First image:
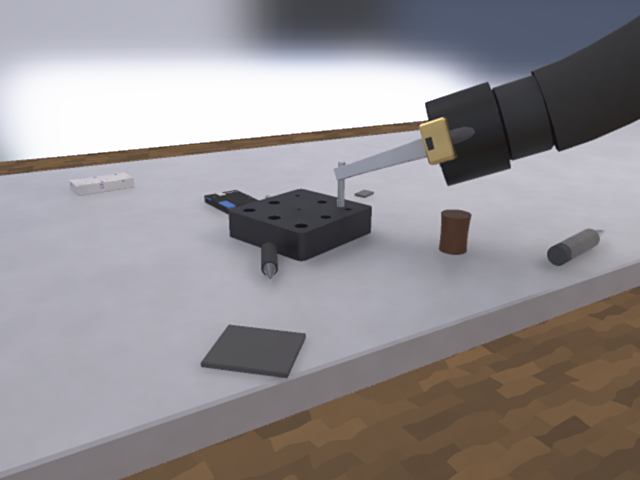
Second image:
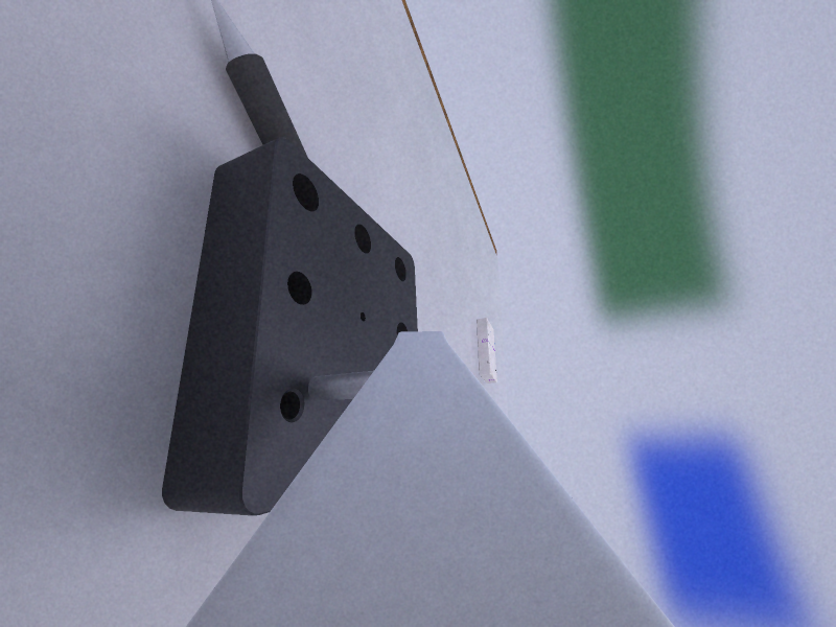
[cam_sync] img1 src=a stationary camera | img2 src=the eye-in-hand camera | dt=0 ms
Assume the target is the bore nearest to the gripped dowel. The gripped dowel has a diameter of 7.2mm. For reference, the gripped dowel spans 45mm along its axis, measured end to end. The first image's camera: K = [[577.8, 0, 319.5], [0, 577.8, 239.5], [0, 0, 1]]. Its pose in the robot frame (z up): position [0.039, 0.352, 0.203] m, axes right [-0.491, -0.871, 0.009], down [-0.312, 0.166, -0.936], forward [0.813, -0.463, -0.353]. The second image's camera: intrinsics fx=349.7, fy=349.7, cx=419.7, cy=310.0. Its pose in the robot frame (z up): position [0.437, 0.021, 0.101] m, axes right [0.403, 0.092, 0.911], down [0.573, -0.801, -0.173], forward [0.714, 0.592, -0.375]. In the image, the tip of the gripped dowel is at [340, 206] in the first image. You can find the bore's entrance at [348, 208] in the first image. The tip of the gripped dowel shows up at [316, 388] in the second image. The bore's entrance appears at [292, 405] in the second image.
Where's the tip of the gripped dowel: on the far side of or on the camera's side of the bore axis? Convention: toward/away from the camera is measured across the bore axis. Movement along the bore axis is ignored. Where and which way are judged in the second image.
Far side

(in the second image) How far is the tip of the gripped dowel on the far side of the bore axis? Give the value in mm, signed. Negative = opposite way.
+6.7
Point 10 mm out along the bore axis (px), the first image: [348, 199]
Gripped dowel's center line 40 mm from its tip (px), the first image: [341, 166]
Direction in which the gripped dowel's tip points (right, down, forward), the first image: [-0.02, 0.94, 0.33]
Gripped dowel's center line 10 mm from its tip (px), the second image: [345, 386]
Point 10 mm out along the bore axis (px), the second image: [321, 402]
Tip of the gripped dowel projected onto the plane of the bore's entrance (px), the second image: [308, 389]
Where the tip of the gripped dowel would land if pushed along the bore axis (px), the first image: [340, 208]

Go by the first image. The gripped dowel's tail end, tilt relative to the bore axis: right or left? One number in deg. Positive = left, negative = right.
0
